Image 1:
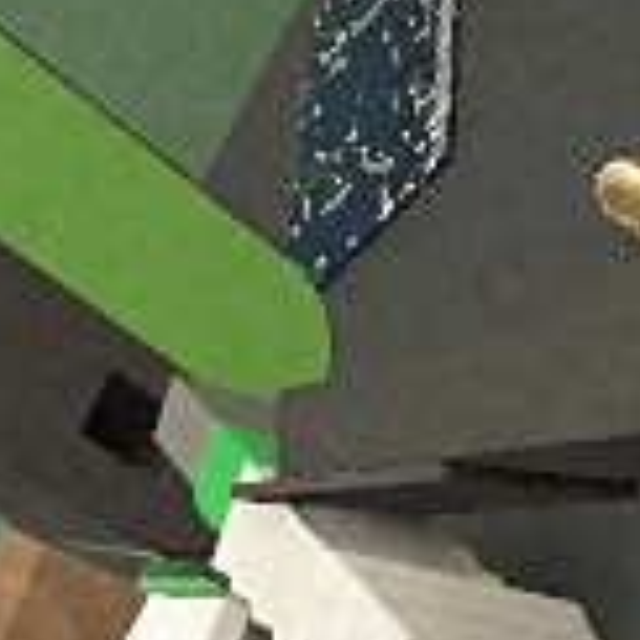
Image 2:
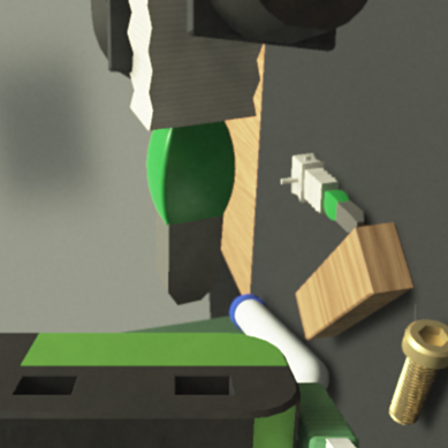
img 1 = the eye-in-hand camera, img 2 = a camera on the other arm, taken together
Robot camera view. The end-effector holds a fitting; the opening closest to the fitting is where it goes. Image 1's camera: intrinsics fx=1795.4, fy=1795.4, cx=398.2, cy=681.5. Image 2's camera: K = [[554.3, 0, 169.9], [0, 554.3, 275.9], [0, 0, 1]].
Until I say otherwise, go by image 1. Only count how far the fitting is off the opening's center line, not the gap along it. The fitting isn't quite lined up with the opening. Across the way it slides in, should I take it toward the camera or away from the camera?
away
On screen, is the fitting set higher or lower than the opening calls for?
higher
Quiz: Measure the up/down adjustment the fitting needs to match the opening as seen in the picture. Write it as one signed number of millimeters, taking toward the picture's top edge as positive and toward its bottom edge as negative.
-1.8 mm
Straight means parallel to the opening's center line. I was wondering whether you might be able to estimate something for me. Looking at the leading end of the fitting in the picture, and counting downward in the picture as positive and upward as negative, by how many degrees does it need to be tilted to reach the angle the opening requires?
+18°
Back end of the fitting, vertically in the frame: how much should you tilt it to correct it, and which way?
18°, up
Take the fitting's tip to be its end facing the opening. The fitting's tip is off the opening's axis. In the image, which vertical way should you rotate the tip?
Down
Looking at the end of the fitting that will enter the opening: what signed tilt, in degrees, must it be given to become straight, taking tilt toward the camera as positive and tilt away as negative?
11°
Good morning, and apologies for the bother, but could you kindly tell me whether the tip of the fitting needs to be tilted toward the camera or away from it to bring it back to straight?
Toward
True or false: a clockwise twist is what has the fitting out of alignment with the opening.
False
